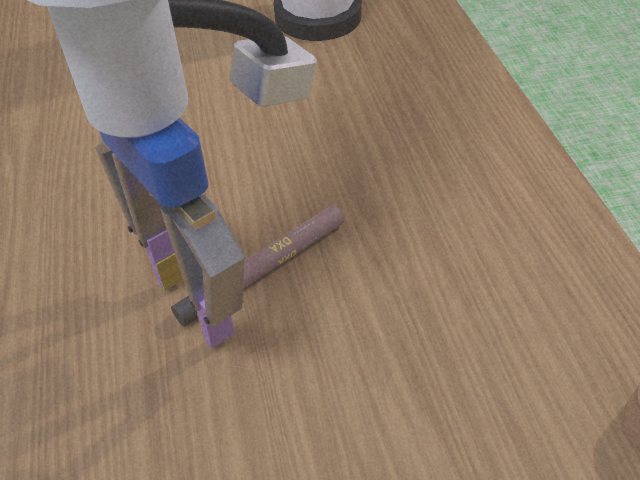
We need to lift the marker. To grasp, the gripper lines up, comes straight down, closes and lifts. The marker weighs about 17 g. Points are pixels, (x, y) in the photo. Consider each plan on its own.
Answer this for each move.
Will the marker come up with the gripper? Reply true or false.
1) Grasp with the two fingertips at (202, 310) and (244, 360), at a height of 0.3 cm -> false
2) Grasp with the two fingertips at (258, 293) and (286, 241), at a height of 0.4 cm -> false
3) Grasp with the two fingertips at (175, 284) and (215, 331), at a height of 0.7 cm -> true
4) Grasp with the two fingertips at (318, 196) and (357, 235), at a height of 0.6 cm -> true
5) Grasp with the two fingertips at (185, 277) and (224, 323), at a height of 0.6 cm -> true
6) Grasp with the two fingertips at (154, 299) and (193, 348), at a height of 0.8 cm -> true
